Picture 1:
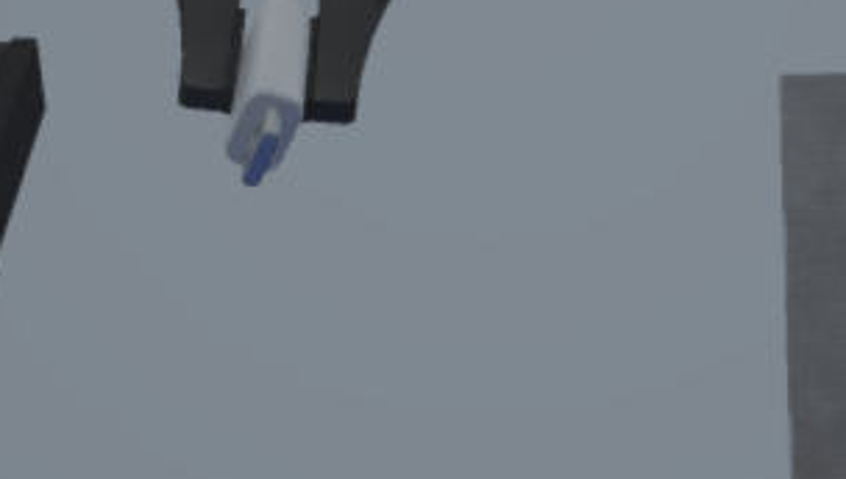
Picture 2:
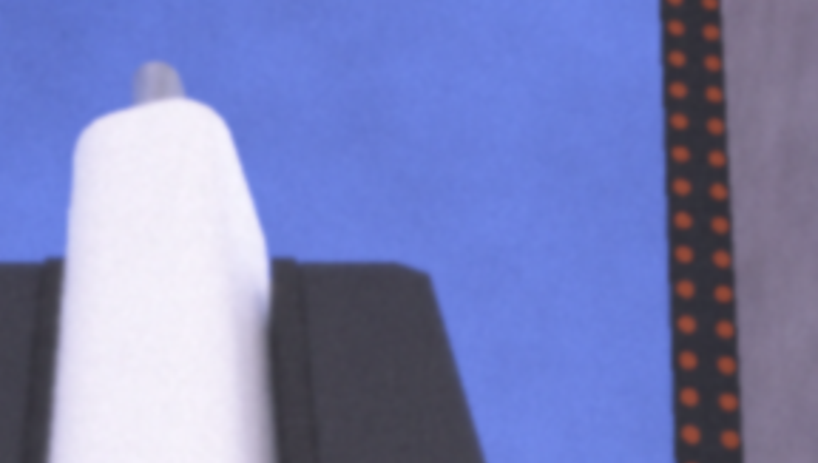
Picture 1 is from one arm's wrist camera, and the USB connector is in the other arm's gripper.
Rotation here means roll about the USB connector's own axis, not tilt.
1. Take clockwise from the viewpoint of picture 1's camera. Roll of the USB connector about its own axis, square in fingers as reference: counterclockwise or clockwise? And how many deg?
17° clockwise
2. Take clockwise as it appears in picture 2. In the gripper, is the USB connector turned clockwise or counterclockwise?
counterclockwise
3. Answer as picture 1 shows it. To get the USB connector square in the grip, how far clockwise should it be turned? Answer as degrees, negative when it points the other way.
-17
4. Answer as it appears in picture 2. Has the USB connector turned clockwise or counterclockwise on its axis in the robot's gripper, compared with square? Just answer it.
counterclockwise
